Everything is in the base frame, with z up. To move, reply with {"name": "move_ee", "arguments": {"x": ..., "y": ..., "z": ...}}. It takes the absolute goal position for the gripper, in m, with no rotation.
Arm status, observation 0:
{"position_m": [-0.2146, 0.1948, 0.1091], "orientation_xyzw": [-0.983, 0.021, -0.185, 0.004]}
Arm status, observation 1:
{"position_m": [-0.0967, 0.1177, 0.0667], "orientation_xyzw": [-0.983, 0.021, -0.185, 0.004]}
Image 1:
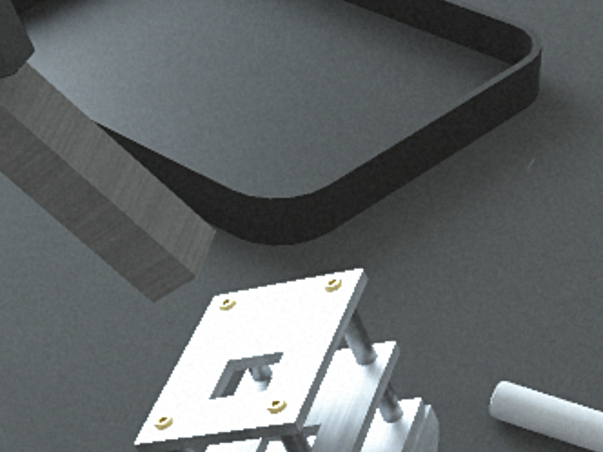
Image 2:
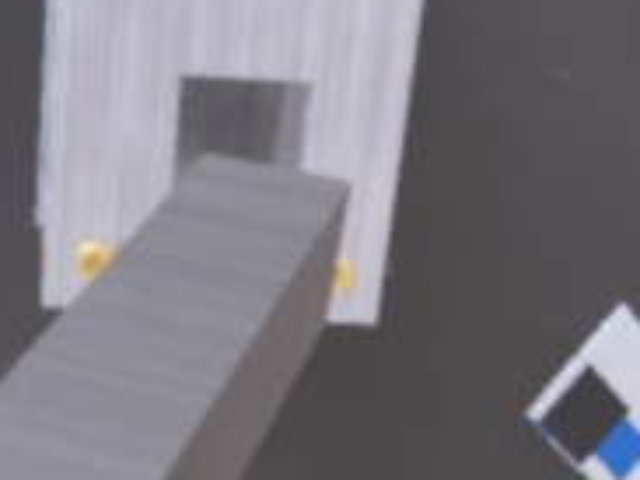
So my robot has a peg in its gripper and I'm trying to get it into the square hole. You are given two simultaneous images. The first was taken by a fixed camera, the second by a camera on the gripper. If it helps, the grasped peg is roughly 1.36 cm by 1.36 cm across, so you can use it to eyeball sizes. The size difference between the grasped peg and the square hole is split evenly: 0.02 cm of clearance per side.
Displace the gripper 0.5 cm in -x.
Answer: {"name": "move_ee", "arguments": {"x": -0.1017, "y": 0.1177, "z": 0.0667}}
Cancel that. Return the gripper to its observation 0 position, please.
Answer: {"name": "move_ee", "arguments": {"x": -0.2146, "y": 0.1948, "z": 0.1091}}
